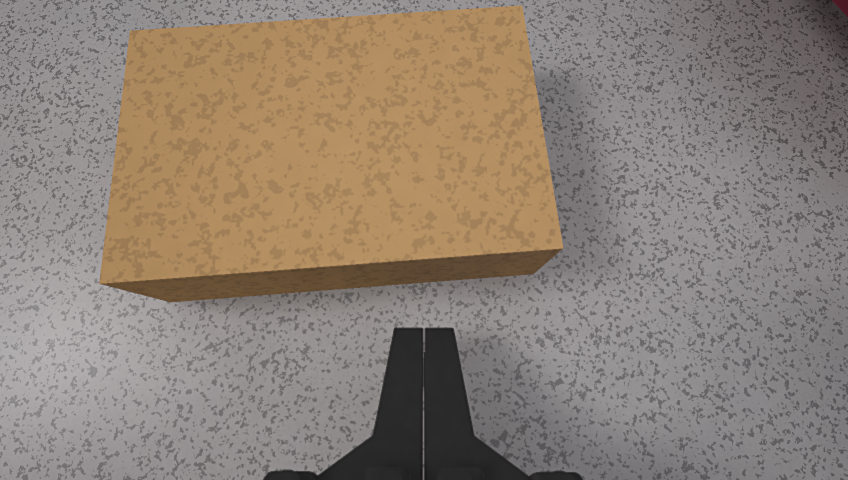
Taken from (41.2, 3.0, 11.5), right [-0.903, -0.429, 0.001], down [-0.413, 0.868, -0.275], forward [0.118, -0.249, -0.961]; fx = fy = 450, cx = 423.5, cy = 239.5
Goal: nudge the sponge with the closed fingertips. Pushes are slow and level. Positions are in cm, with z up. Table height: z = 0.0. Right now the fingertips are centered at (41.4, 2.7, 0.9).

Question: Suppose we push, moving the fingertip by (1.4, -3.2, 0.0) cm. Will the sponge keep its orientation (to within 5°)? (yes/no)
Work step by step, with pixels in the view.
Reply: The push goes from (423, 350) to (428, 208).
In the view, it goes mostly up.
The center of mass is at (341, 158). Projected to the push's height, it's at (343, 165).
The push's line passes right of the center of mass.
Pushing up, right of the center of mass, turns it counterclockwise.
Answer: no
